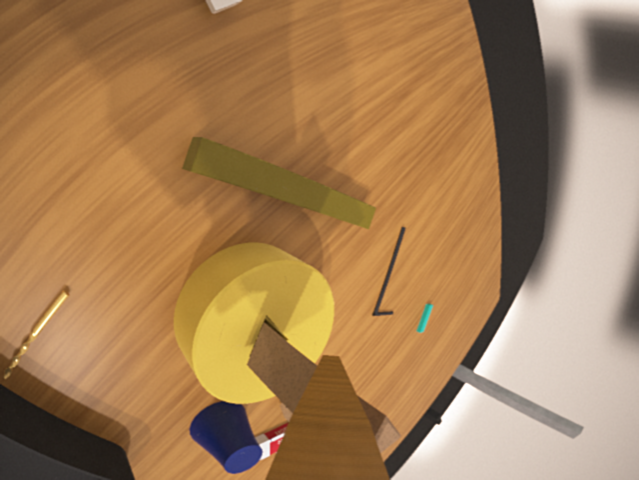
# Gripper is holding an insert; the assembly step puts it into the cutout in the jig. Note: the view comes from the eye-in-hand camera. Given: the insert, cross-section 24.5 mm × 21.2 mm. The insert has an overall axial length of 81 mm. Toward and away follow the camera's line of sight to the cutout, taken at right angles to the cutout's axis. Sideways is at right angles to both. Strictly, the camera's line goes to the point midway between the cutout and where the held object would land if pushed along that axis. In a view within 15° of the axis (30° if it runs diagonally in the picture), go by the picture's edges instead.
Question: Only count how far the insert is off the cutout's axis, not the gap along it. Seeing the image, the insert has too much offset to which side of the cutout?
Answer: The left
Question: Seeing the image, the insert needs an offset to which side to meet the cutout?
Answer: The right
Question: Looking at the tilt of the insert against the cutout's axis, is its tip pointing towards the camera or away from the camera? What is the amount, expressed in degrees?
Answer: Away, 4 deg
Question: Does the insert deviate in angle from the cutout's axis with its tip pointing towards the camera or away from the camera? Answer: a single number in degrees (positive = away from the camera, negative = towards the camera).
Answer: 4
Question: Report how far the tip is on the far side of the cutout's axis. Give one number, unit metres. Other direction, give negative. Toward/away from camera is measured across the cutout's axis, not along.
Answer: -0.0045
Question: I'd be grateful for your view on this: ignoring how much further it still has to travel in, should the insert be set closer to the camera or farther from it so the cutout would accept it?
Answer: farther
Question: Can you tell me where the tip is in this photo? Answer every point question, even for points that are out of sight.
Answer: (265, 344)
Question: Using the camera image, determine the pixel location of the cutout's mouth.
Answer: (268, 337)
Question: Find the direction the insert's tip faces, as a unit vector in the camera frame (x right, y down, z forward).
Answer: [-0.62, -0.22, 0.75]
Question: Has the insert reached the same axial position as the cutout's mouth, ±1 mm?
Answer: No
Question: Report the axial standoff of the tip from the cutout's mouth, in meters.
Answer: 0.0062 m
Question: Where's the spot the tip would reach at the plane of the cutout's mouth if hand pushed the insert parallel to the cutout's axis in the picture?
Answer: (259, 338)
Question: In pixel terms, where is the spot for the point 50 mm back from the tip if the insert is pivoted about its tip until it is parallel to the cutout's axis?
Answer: (329, 403)
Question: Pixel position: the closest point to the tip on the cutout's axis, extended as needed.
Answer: (274, 343)
